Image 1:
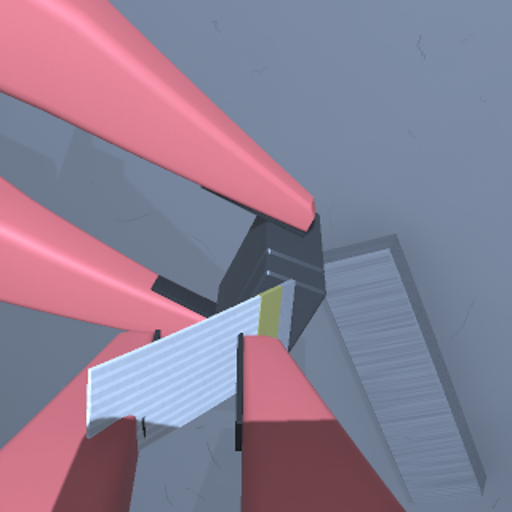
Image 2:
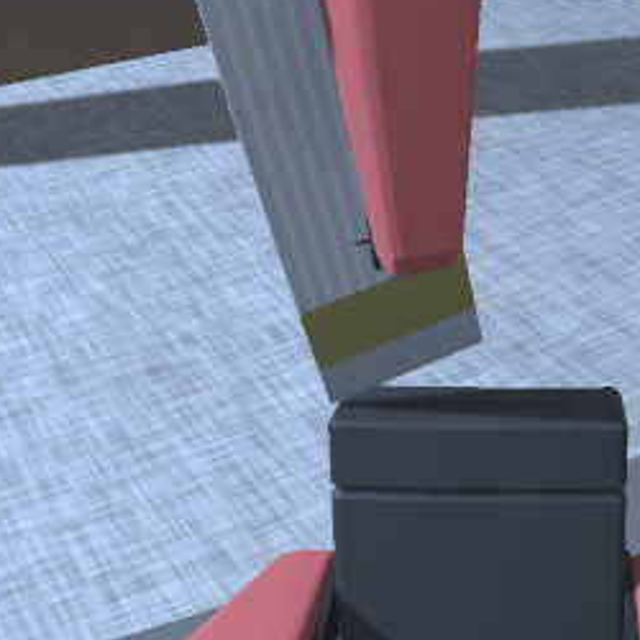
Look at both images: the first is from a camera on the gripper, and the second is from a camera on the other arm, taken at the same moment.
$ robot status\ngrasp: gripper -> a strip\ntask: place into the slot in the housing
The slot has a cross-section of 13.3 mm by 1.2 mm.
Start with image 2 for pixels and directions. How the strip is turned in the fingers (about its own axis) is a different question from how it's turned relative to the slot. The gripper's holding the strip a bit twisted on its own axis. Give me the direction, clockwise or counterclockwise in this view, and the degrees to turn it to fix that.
Counterclockwise, 4°
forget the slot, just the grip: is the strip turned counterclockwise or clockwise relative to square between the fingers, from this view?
clockwise
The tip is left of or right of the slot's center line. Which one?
Left
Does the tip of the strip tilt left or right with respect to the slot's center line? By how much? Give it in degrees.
Right, 9°
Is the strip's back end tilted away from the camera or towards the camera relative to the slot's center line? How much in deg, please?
Towards, 33°
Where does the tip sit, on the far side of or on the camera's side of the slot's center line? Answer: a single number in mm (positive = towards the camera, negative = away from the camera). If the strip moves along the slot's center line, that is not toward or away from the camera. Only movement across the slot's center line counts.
-2
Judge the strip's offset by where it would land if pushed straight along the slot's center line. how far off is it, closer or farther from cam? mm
farther, 2 mm
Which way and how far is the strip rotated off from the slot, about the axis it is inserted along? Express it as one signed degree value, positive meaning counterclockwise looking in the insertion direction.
+24°
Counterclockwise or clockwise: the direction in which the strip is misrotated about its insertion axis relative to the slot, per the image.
counterclockwise
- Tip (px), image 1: (288, 321)
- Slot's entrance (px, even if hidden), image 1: (265, 335)
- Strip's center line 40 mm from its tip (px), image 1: (111, 415)
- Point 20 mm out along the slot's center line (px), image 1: (262, 430)
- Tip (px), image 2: (406, 369)
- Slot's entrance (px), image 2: (479, 404)
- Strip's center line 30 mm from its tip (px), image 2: (320, 52)
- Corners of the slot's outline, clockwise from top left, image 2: (394, 400), (566, 402), (567, 406), (392, 405)
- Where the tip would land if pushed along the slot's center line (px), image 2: (406, 398)
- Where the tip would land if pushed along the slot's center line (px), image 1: (288, 311)
